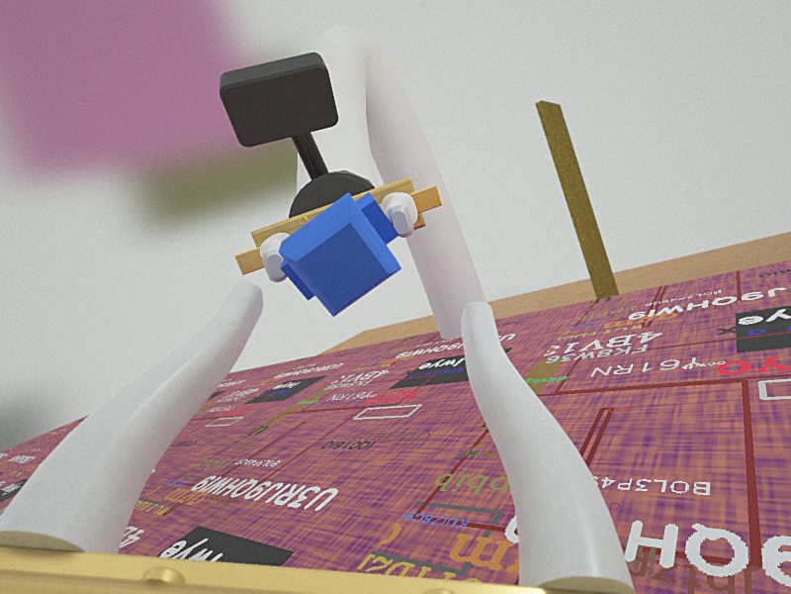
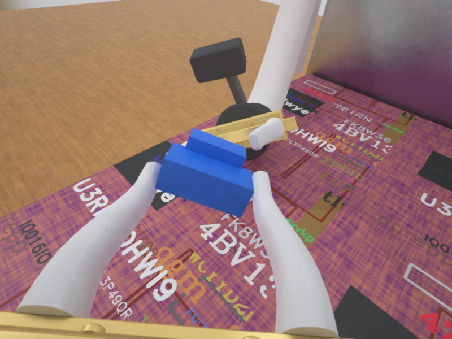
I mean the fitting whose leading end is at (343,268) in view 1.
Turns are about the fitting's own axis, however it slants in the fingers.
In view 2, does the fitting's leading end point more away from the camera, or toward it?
away
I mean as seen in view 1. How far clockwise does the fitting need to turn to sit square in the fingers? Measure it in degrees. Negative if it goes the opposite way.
17
